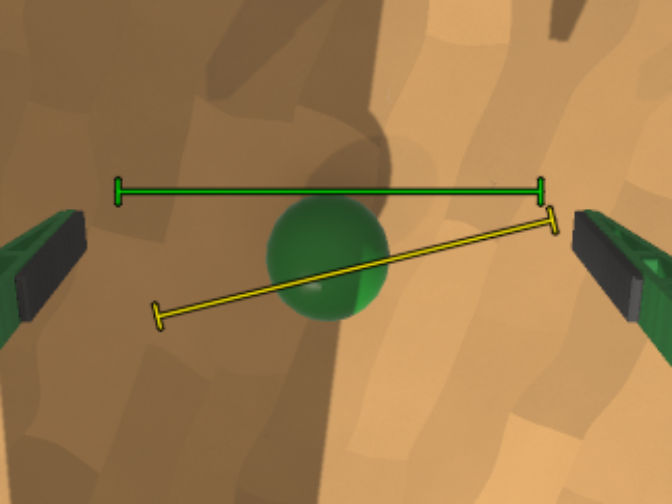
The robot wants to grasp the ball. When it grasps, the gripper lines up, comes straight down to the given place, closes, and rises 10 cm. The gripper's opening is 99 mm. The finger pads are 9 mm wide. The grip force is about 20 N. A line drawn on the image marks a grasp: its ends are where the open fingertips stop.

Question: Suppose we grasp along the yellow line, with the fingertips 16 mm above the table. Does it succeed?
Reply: Yes.
